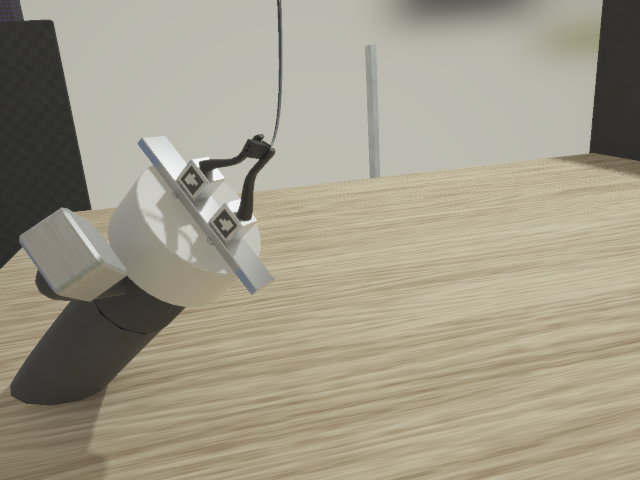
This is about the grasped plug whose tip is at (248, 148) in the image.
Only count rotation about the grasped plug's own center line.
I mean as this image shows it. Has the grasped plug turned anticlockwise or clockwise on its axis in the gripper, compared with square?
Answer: Anticlockwise
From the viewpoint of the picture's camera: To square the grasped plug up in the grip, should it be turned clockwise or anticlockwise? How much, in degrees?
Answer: Clockwise, 19°
